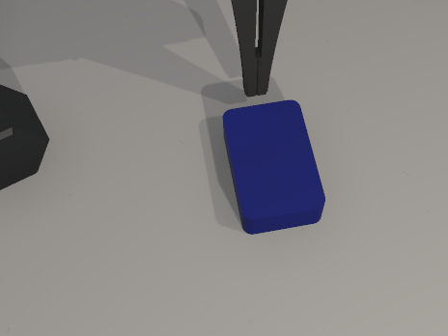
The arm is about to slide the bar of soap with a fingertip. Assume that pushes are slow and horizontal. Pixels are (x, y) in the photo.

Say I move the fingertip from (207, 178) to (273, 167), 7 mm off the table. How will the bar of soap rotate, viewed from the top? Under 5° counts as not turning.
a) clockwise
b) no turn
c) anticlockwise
b
